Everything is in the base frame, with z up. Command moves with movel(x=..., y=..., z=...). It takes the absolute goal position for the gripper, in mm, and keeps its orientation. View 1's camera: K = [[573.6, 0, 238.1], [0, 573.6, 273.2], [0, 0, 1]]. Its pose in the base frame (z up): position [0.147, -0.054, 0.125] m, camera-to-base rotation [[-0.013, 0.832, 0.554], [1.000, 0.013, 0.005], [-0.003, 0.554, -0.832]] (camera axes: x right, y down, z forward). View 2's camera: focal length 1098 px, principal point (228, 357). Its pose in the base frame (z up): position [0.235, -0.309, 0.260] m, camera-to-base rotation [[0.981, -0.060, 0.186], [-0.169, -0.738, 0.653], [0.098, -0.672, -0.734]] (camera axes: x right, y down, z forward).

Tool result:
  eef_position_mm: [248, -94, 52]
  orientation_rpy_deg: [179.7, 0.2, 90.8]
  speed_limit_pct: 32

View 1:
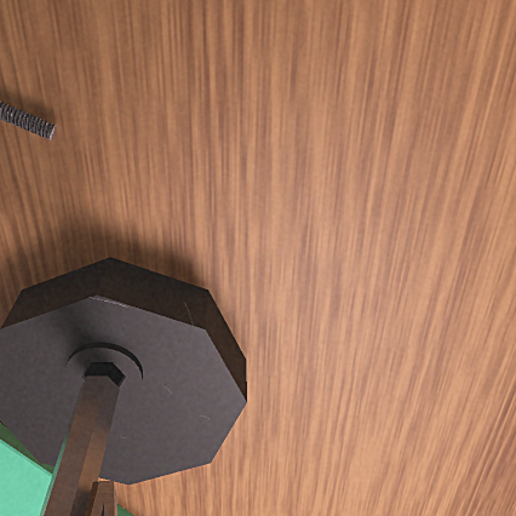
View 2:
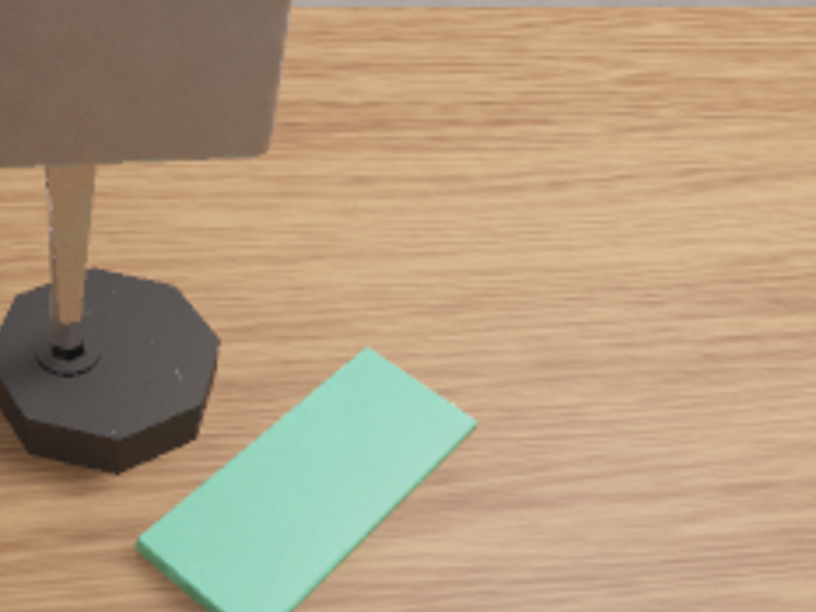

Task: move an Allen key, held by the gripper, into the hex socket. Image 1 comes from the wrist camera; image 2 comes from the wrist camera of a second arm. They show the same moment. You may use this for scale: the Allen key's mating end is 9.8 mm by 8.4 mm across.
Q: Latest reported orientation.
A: [179.7, 0.2, 90.8]
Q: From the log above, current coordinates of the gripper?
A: [248, -94, 52]
